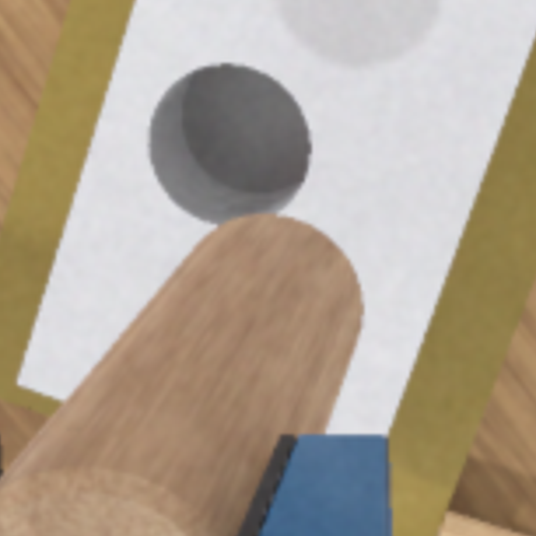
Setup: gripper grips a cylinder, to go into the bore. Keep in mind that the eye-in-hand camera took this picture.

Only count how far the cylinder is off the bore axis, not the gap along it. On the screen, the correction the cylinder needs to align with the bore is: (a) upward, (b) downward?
(a) upward
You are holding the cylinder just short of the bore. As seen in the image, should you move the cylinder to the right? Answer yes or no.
No
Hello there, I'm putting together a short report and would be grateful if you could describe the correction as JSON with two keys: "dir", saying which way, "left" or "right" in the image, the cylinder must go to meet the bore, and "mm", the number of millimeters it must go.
{"dir": "left", "mm": 10}
